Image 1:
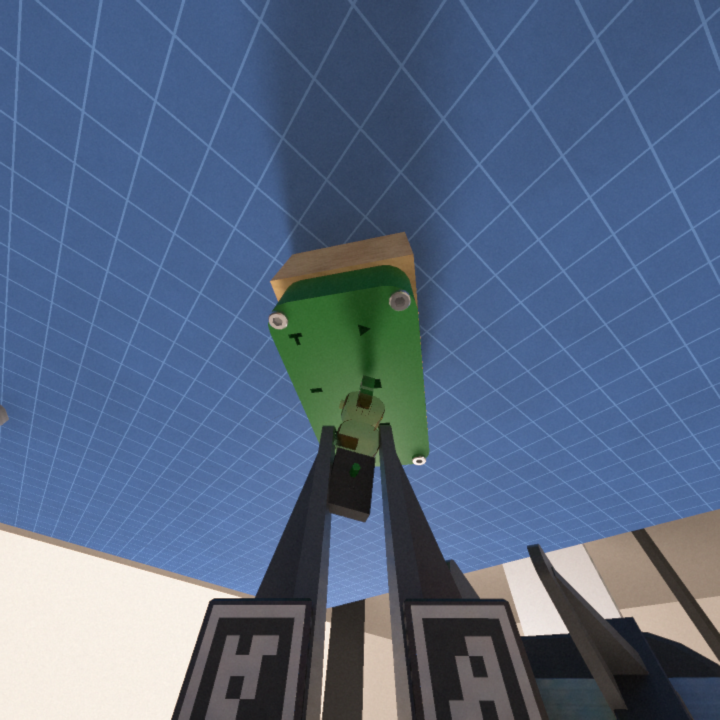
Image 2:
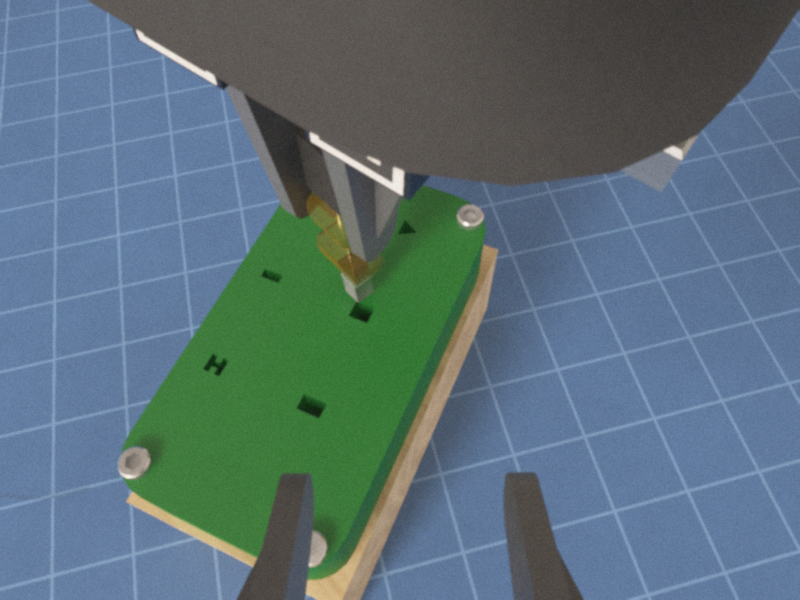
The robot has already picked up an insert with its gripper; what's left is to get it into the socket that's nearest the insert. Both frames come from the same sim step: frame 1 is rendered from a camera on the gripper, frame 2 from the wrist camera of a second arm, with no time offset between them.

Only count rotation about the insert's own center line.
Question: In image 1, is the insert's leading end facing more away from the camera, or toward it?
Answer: Away
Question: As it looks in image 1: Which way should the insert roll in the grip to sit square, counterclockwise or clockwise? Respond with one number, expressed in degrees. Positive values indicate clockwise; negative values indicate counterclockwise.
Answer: -14
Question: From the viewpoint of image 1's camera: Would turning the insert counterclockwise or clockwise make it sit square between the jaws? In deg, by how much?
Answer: Counterclockwise, 14 degrees
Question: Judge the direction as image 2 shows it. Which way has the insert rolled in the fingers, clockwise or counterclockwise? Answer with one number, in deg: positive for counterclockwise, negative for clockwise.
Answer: -14
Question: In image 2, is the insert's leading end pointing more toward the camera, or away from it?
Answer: Away
